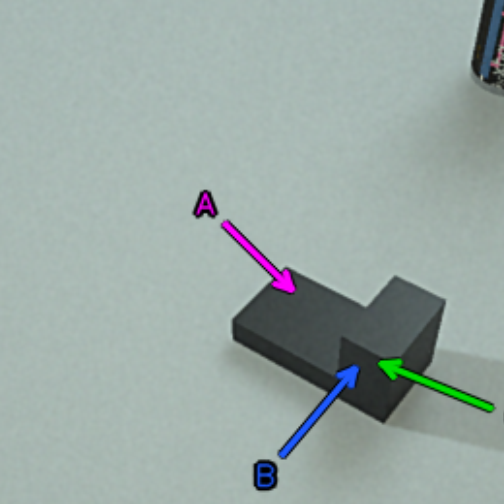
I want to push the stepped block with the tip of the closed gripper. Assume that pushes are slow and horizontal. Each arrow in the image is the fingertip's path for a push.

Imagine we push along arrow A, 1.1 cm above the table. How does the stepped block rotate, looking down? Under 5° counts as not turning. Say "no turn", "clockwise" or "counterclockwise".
no turn
